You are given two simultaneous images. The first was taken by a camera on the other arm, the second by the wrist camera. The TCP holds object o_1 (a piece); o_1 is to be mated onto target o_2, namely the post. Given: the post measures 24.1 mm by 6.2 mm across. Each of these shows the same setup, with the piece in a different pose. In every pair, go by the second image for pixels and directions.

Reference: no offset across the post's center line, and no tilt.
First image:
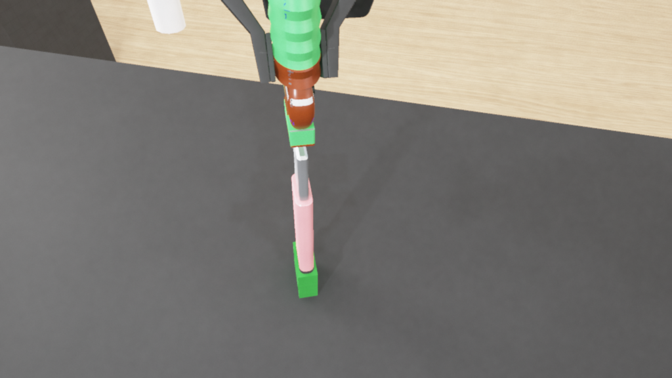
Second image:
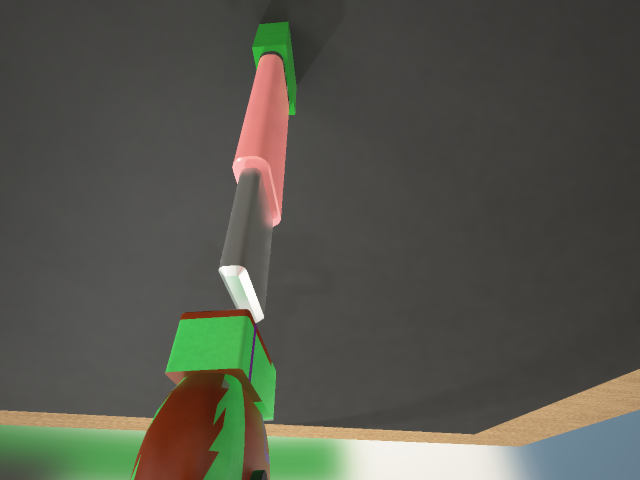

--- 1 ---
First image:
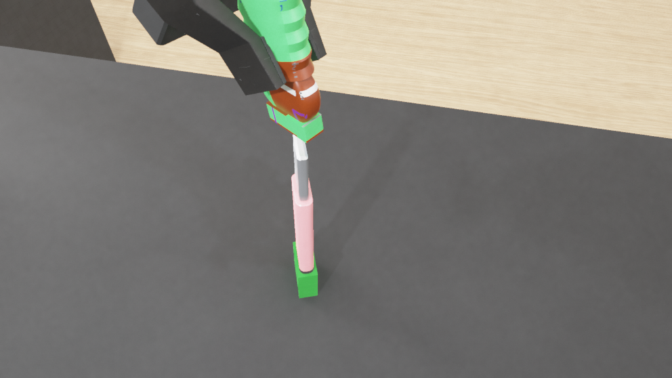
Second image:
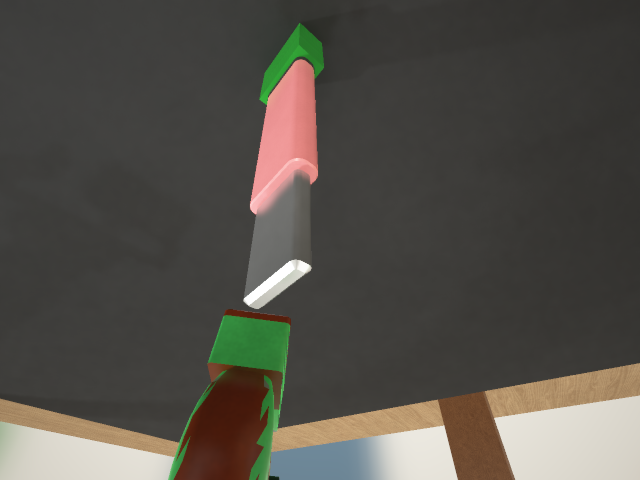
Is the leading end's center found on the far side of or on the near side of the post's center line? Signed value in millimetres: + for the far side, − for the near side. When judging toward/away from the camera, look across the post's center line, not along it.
1.0
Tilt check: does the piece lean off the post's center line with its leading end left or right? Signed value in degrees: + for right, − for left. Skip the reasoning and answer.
6
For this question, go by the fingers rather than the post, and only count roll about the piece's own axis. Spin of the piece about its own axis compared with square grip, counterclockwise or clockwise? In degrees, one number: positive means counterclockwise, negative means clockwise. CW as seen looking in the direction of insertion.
-11
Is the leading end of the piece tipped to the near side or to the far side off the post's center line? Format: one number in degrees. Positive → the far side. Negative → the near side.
4
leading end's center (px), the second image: (258, 351)
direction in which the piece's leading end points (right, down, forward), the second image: [0.07, -0.68, 0.73]
